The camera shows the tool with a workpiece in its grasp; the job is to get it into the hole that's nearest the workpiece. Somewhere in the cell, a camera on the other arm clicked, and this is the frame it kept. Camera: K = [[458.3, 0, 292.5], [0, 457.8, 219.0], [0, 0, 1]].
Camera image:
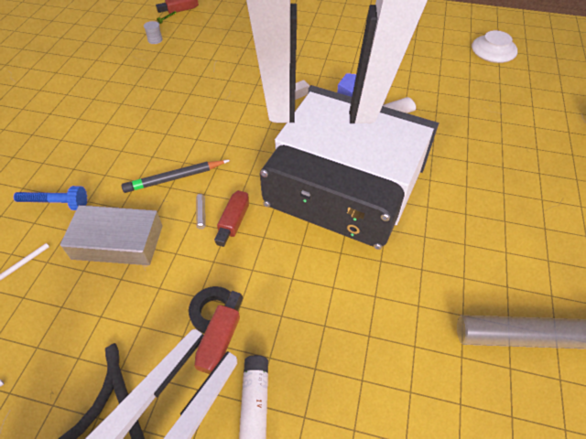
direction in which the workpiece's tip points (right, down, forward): [0.31, -0.77, 0.56]
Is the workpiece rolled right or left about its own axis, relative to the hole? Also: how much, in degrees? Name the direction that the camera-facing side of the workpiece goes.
Can't tell exactly from this view: probably between 20° left and 16° right. A closer look or another angle would help.
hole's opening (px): (305, 194)
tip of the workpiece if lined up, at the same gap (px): (242, 297)
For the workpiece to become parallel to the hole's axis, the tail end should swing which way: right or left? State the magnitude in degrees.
left, 8°
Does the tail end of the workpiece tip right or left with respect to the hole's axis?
right
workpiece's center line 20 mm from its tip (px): (223, 323)
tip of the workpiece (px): (236, 294)
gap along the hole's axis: 90.2 mm
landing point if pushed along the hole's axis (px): (300, 192)
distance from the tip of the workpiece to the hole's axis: 3.9 mm
